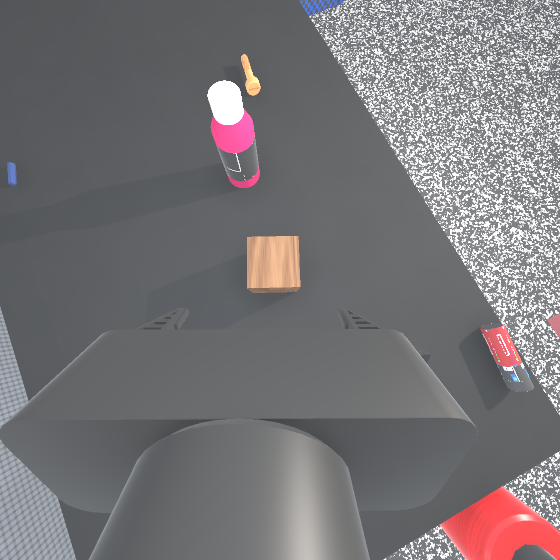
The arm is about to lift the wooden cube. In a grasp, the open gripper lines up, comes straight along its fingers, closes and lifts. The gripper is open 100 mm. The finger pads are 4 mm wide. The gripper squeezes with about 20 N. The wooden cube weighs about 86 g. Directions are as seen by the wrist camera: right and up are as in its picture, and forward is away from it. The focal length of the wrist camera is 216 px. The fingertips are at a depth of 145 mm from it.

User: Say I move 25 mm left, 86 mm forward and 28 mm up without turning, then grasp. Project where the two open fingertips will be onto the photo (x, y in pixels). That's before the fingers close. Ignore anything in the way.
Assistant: (199, 272) and (292, 272)

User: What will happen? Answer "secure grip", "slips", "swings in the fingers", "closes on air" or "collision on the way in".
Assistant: collision on the way in
